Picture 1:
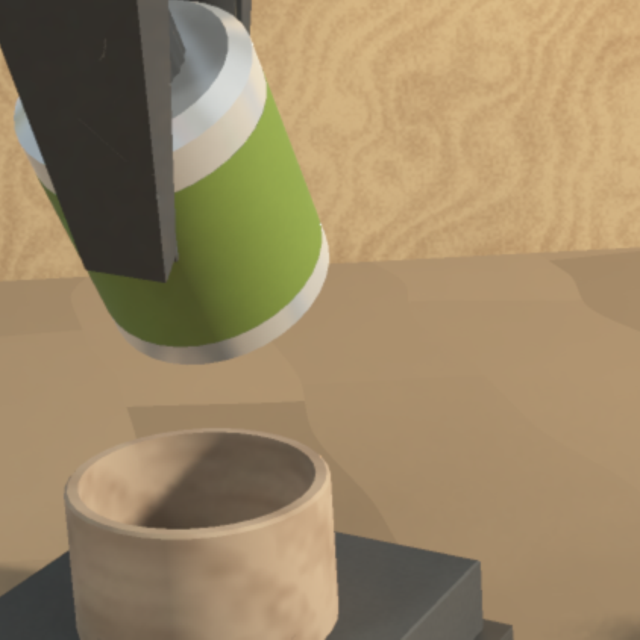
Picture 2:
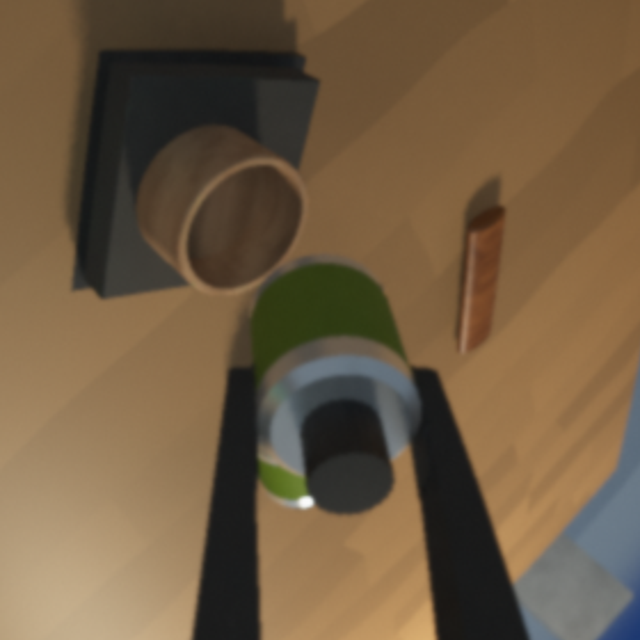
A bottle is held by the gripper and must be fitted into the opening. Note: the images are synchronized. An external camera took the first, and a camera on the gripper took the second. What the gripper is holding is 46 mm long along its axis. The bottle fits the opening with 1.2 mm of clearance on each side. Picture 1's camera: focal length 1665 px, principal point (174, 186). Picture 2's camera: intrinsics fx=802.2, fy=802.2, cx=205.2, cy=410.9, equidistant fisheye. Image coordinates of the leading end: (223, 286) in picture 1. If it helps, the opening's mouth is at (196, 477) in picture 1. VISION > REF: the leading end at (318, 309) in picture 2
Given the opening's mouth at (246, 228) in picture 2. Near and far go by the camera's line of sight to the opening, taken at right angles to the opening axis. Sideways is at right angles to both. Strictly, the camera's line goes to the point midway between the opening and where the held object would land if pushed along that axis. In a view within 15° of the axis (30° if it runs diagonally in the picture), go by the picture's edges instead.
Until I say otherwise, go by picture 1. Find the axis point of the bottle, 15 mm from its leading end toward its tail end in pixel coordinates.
(183, 198)

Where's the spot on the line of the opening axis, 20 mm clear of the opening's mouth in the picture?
(184, 320)

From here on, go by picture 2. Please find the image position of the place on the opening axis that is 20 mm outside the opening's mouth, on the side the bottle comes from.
(305, 275)

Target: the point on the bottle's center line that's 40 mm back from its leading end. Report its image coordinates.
(345, 454)

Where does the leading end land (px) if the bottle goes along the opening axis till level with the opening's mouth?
(247, 249)

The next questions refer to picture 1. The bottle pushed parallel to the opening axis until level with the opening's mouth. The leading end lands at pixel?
(237, 479)

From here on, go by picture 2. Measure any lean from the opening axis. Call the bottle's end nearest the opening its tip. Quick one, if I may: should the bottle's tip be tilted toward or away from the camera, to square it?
Toward

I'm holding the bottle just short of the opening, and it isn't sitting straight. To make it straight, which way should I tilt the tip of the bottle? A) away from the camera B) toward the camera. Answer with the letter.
B

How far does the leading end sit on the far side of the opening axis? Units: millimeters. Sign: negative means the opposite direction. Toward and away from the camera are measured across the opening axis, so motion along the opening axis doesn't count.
4.0

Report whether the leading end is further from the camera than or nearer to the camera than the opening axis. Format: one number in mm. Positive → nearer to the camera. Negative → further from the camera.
-4.0

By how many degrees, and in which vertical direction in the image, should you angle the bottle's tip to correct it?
20° down

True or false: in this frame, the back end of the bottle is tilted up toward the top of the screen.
False

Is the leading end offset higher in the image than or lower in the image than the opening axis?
Lower

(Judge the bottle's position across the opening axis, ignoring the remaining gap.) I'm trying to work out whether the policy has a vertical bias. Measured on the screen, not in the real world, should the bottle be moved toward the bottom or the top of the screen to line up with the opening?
Top

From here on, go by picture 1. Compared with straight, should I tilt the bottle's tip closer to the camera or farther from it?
Closer to the camera.

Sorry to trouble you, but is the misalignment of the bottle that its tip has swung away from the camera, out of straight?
Yes

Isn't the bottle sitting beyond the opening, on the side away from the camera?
No

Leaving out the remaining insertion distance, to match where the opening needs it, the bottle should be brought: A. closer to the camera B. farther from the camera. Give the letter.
B
